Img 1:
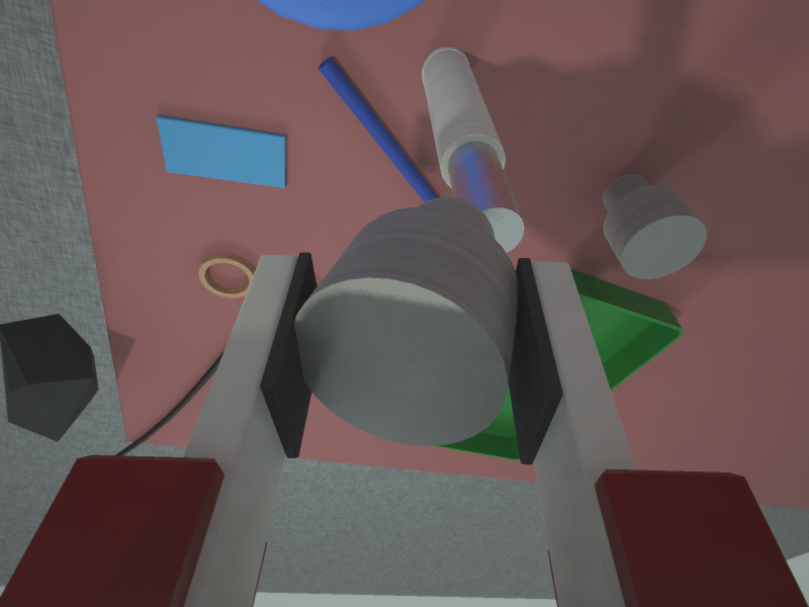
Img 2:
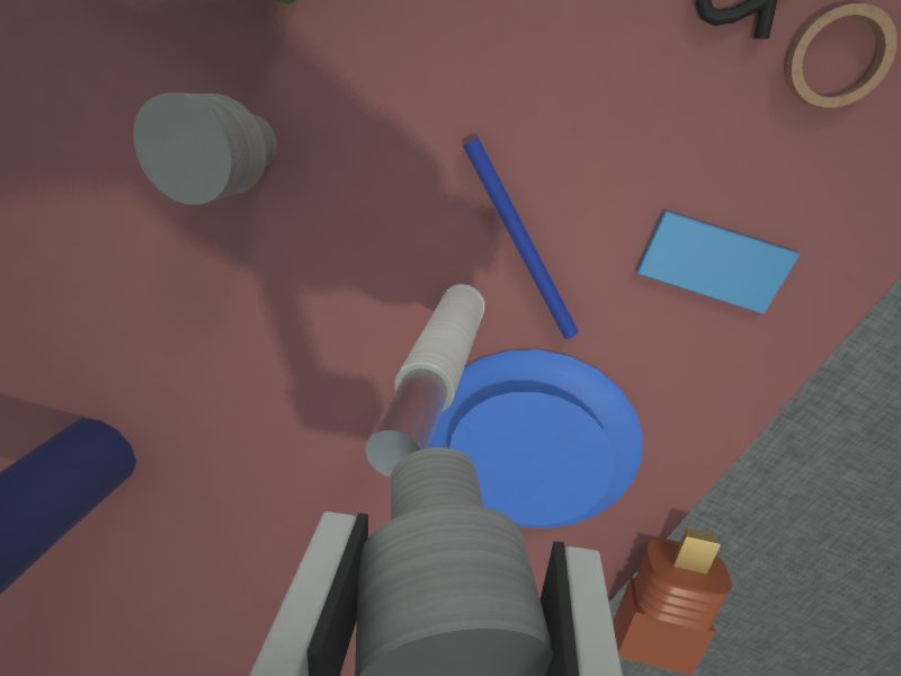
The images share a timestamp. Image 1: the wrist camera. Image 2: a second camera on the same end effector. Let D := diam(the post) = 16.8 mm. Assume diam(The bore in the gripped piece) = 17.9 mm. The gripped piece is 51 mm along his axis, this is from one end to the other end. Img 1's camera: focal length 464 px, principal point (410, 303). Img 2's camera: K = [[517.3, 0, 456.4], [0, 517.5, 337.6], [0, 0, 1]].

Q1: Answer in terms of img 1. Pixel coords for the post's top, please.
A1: (493, 233)
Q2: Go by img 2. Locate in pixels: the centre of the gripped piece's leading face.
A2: (433, 477)
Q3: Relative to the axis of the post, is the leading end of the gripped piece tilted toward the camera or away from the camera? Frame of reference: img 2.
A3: toward
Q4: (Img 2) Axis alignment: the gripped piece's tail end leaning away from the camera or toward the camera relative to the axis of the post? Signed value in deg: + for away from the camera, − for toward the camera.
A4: 4.3
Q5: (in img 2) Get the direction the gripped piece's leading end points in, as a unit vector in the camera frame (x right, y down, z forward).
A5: [-0.13, -0.57, 0.81]
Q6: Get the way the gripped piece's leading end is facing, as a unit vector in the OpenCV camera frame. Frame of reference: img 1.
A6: [0.26, -0.57, 0.78]
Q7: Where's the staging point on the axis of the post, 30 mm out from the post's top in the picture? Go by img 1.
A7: (516, 314)
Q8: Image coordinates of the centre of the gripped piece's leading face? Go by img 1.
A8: (449, 239)
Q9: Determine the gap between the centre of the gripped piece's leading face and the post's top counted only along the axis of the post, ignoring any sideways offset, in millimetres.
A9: 4.1 mm
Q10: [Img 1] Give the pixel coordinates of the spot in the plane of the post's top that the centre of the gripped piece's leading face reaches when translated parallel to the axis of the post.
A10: (447, 230)
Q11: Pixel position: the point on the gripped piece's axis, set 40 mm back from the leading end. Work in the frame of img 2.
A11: (450, 624)
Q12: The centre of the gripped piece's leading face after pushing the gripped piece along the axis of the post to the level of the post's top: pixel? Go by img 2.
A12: (436, 467)
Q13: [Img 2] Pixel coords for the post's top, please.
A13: (393, 454)
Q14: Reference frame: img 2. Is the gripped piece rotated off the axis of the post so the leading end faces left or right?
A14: left
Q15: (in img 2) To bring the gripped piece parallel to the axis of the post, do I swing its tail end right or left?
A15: left
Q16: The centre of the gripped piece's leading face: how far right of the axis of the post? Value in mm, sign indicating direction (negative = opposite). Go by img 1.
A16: -11.6
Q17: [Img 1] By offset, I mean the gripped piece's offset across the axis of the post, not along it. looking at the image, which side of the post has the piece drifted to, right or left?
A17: left
